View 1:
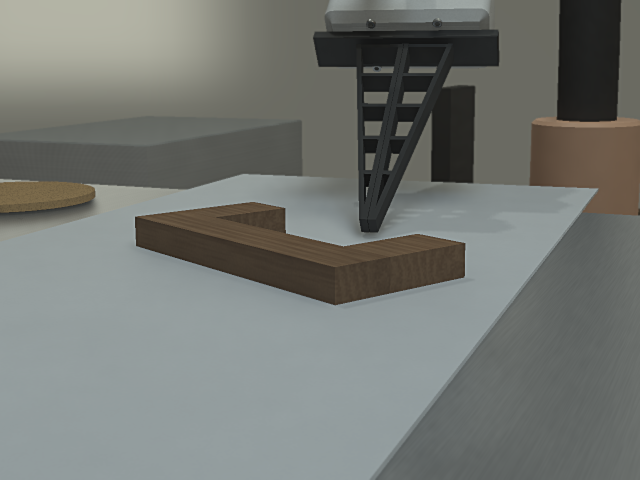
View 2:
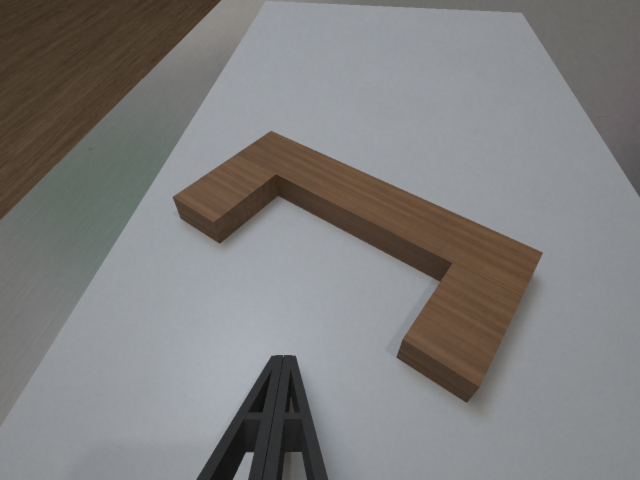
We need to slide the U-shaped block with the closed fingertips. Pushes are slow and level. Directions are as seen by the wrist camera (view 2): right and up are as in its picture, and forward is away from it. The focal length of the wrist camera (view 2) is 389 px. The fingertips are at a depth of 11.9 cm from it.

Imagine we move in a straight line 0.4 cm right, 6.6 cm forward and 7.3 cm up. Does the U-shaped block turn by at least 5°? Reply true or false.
true

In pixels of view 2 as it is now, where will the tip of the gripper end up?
(304, 167)

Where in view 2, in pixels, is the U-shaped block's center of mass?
(355, 223)

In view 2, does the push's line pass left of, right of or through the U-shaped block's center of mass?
Left of it

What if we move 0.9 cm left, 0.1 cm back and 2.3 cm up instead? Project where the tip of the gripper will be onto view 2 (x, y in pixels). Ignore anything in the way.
(253, 292)

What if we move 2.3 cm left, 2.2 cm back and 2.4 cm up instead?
(184, 300)
